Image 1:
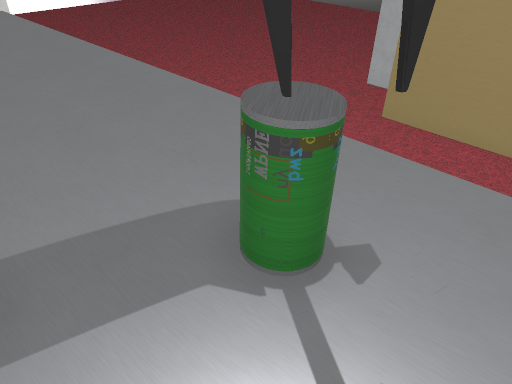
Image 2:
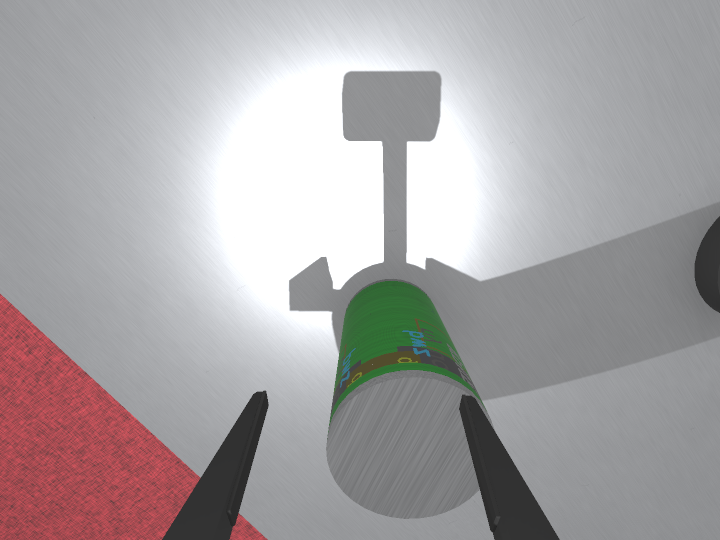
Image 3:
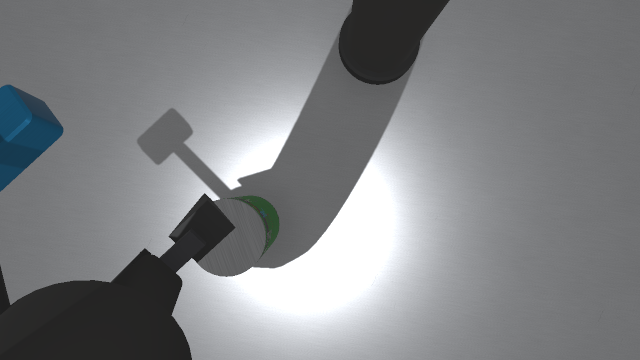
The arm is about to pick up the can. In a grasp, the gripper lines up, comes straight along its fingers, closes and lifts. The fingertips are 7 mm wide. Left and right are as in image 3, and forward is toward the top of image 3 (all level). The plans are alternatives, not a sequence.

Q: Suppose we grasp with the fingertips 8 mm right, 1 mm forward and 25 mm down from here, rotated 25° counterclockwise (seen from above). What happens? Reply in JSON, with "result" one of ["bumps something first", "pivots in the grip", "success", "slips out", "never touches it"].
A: {"result": "slips out"}

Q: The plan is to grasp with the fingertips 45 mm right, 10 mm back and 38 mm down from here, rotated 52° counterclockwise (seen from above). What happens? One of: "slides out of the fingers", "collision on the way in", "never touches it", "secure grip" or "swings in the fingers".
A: collision on the way in

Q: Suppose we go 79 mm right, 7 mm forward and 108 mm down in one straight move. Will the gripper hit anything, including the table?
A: Yes
